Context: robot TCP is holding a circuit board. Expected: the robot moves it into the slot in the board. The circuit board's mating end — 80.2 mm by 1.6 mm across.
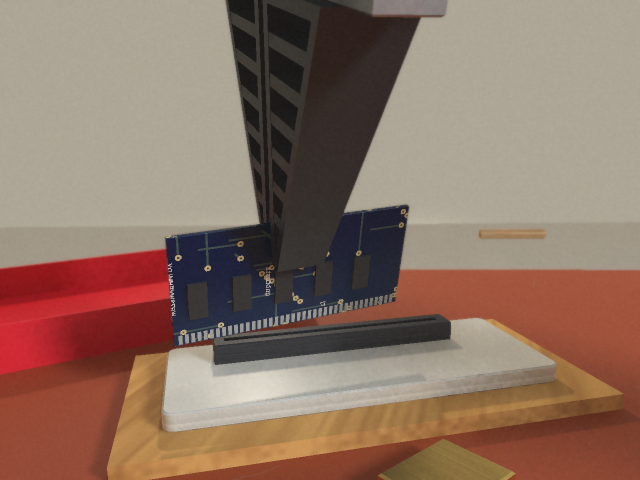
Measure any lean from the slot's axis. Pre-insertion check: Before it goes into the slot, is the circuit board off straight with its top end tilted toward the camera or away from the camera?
Its top end is tilted 19° toward the camera.
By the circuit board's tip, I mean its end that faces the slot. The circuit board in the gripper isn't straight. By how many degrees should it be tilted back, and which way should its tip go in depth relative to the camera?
19°, tip toward the camera
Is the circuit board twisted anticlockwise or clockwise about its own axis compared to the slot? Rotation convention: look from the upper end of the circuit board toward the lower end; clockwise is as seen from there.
anticlockwise
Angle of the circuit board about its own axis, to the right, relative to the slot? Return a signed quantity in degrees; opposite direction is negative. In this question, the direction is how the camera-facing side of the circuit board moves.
10
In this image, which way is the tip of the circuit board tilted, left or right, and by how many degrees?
Left, 4 degrees
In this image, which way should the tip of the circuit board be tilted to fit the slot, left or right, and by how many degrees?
Right, 4 degrees
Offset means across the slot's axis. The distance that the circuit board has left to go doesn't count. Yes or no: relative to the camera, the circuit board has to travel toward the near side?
No
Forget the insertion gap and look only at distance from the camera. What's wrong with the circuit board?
Too close to the camera.
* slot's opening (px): (334, 328)
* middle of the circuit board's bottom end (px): (292, 321)
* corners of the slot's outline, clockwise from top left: (226, 338), (431, 317), (434, 319), (227, 340)
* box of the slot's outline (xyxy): [226, 317, 434, 340]
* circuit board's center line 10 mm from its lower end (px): (293, 297)
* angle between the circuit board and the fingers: 0 deg
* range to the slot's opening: 21.4 cm
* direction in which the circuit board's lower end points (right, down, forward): [-0.06, 0.87, 0.48]
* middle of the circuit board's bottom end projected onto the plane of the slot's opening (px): (293, 344)
